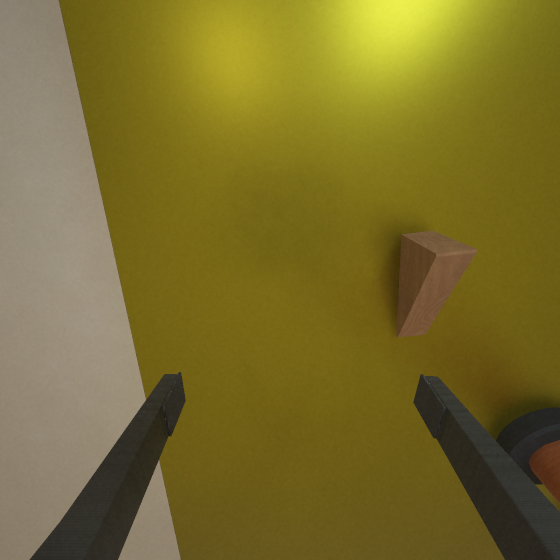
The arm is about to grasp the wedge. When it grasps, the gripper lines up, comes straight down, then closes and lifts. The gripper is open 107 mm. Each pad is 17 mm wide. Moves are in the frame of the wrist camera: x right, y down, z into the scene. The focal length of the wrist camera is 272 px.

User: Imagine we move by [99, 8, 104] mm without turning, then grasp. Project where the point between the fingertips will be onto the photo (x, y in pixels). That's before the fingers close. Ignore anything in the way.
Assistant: [408, 347]

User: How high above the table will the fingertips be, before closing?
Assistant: 11 mm

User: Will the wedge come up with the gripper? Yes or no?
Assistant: No

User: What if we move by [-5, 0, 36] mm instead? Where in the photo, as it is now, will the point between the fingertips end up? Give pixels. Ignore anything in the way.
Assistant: [286, 363]

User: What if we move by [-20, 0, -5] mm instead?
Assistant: [255, 390]

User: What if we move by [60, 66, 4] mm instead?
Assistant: [425, 522]

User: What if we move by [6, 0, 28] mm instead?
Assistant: [306, 367]

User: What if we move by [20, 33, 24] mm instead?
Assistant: [334, 430]

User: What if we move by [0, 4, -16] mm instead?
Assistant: [303, 412]

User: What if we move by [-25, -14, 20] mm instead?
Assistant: [249, 347]

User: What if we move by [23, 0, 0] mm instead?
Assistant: [351, 387]
